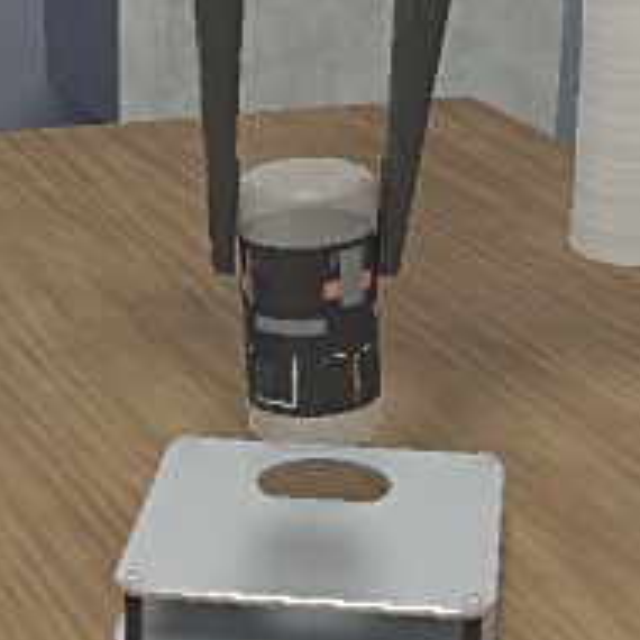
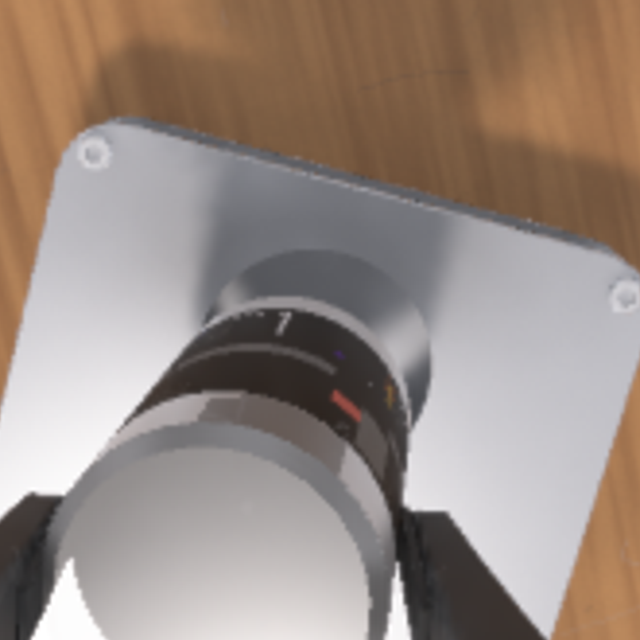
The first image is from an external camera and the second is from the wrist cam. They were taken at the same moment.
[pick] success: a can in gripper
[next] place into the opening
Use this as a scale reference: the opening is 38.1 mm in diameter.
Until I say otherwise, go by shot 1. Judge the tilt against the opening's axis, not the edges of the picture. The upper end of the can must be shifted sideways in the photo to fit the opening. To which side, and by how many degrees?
Right, 4.1°

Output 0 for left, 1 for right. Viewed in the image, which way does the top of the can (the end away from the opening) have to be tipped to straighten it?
1

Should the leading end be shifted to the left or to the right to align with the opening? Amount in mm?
2.7 mm right

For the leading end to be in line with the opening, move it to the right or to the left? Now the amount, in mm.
2.7 mm right

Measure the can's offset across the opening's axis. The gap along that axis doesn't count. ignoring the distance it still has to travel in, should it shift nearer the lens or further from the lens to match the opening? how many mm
further from the lens, 3.9 mm

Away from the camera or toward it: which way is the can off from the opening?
toward
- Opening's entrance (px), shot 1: (324, 483)
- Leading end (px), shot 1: (316, 430)
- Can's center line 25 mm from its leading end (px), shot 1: (312, 345)
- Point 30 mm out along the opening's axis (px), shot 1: (327, 382)
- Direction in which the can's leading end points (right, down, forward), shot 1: [0.06, 0.92, 0.39]
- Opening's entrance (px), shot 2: (313, 366)
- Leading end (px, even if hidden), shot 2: (288, 414)
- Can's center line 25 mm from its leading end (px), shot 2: (267, 463)
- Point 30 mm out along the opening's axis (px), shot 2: (308, 415)
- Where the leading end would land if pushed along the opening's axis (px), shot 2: (292, 386)
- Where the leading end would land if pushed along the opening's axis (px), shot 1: (314, 487)

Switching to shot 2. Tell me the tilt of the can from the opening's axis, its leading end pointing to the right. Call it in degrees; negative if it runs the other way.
4.2
